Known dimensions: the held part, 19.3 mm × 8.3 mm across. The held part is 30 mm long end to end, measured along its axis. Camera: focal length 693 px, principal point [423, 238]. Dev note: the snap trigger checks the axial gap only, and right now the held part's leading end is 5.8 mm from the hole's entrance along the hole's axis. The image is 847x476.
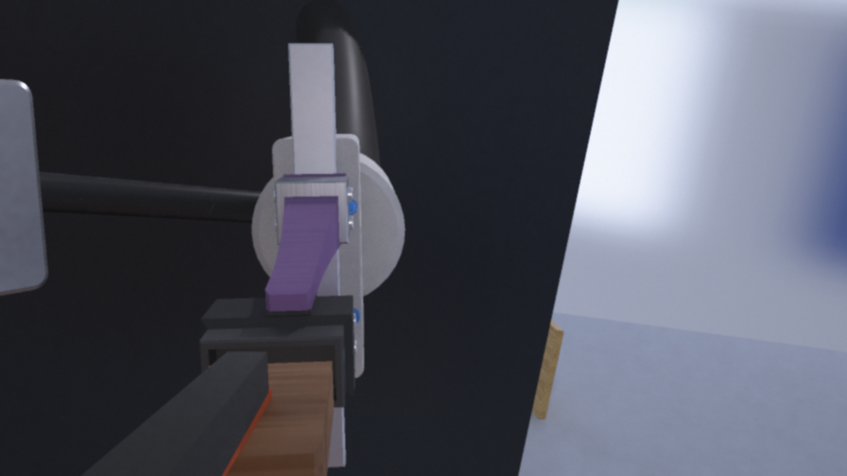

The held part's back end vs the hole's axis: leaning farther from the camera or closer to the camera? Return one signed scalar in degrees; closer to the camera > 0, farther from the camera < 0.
0
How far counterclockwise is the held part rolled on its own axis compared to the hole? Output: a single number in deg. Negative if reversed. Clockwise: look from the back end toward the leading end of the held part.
0
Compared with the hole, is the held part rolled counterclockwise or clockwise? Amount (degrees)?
0°
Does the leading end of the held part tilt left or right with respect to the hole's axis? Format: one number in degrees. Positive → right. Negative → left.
0
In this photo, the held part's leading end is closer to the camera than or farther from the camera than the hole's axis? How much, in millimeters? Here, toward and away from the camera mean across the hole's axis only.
Closer, 0.6 mm
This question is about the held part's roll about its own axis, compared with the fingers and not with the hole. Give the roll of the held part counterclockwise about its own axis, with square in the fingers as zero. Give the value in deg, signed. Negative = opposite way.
0
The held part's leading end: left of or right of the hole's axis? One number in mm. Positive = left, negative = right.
-0.6
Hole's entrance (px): [273, 375]
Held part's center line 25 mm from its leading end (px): [247, 460]
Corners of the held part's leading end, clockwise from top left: [216, 368], [327, 364], [328, 403], [218, 407]
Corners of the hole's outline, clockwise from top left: [208, 349], [334, 344], [336, 400], [211, 406]
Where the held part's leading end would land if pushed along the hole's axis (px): [277, 373]
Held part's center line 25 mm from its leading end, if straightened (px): [248, 460]
